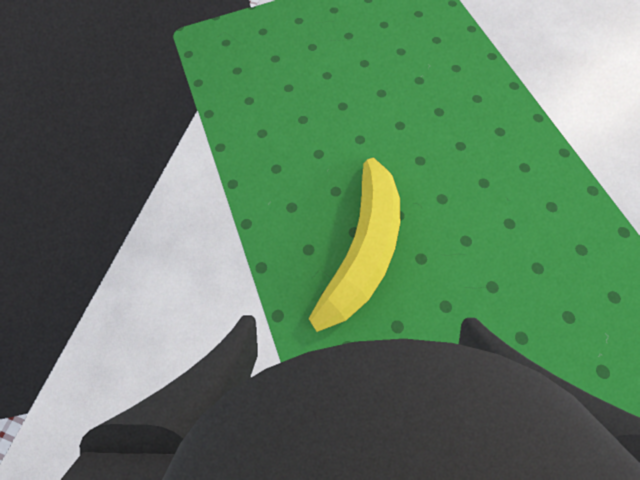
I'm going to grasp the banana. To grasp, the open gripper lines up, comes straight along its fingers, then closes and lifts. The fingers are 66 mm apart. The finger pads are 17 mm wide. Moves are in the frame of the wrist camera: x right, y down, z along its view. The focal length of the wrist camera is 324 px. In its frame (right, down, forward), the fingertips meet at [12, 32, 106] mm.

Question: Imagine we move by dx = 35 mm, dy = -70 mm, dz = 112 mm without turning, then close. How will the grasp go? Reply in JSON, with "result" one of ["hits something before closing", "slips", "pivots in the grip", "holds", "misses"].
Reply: {"result": "misses"}

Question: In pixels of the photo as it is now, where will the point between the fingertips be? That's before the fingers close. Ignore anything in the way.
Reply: [389, 183]

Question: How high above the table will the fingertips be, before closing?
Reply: 32 mm
